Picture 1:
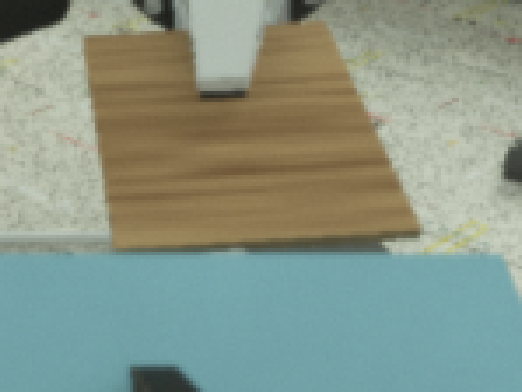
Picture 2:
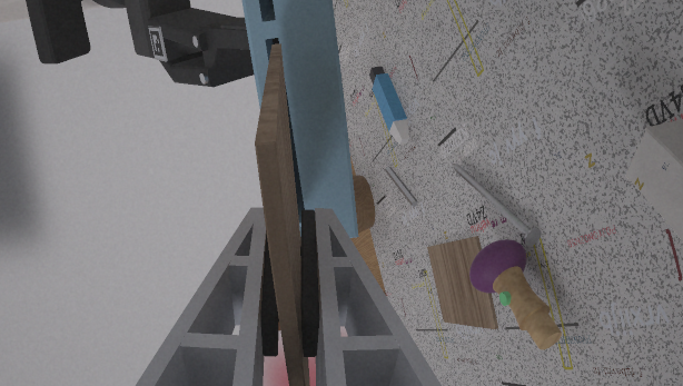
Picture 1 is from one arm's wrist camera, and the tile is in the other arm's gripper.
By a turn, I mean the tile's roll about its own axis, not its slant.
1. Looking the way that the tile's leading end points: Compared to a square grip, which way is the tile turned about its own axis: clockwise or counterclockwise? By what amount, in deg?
counterclockwise, 6 deg
